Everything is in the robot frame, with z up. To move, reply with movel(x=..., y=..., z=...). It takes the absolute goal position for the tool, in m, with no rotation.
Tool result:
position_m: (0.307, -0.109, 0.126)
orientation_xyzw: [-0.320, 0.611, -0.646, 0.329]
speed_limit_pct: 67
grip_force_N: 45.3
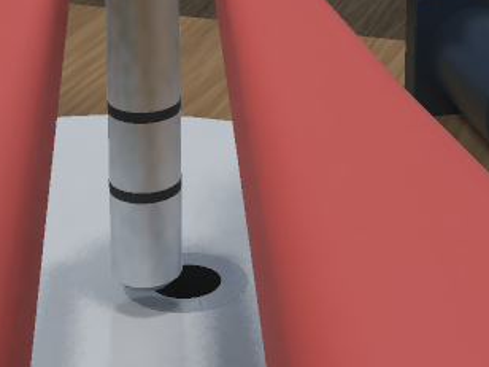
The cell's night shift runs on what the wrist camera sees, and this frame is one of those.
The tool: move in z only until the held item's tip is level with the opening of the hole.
movel(x=0.307, y=-0.109, z=0.124)
